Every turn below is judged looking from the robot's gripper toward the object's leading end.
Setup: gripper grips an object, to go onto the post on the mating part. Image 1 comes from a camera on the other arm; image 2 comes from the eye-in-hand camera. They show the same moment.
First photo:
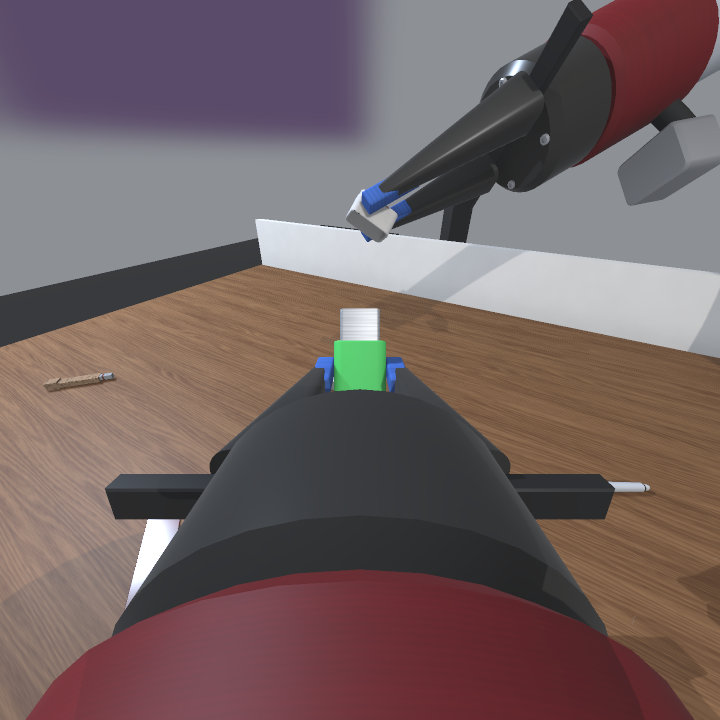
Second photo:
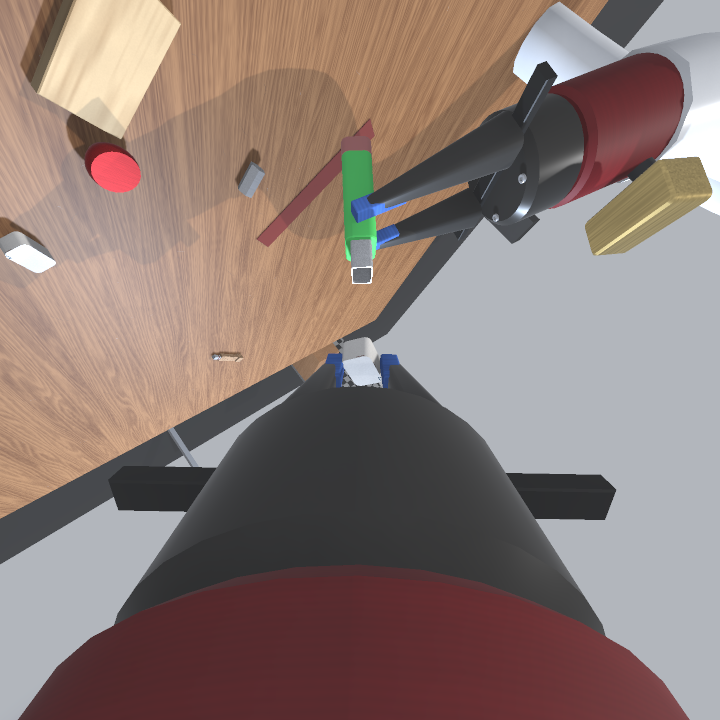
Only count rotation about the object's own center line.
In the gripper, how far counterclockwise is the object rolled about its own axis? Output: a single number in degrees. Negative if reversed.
21
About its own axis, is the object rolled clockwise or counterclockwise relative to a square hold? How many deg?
21° counterclockwise
